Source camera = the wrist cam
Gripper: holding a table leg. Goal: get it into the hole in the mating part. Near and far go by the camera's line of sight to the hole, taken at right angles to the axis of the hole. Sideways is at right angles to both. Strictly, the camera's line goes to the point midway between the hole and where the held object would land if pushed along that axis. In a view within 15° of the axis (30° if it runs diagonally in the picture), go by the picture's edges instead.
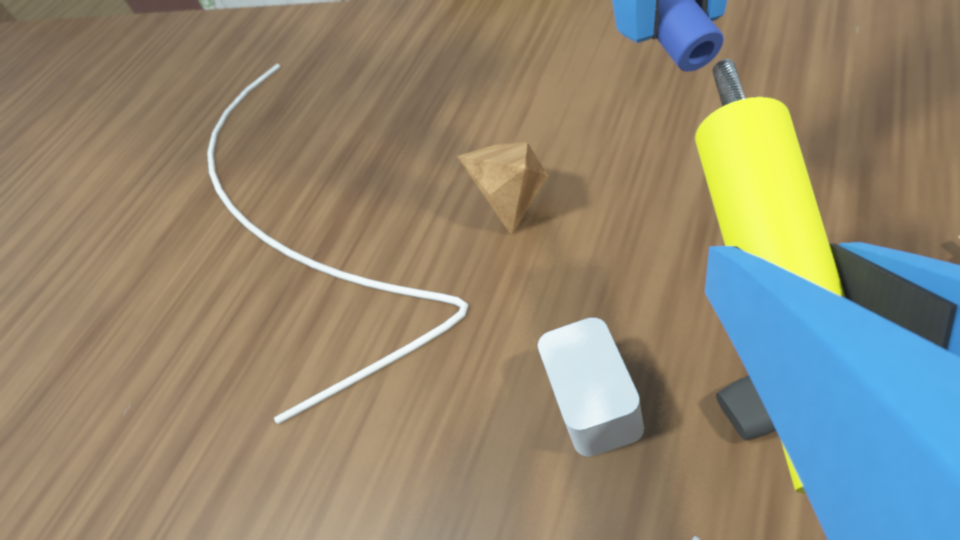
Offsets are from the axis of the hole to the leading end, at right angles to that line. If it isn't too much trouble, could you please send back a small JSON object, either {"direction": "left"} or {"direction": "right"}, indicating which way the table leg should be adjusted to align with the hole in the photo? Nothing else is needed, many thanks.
{"direction": "left"}
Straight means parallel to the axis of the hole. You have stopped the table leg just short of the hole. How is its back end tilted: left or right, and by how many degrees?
Left, 15°
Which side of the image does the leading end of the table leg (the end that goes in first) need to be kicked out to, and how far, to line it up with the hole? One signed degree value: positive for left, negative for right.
15°
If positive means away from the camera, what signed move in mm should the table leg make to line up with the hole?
-10.5 mm
